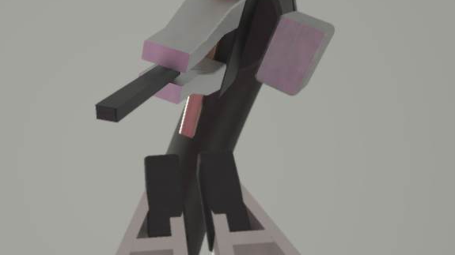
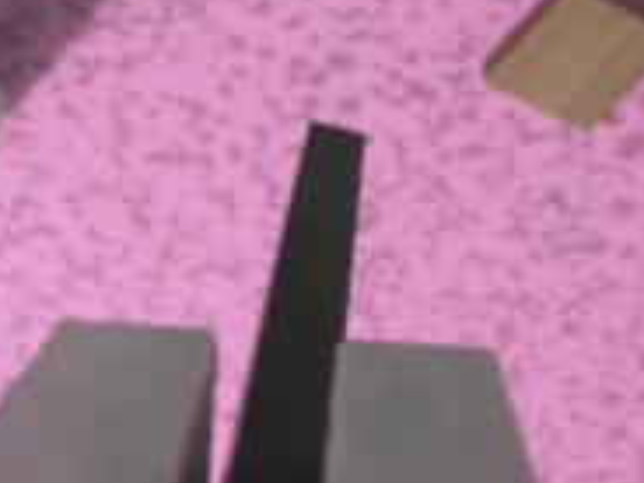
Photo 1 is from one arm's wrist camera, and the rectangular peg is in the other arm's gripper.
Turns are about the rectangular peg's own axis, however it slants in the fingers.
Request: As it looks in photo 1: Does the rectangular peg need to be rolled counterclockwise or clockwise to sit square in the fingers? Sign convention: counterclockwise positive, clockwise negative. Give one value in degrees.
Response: -11
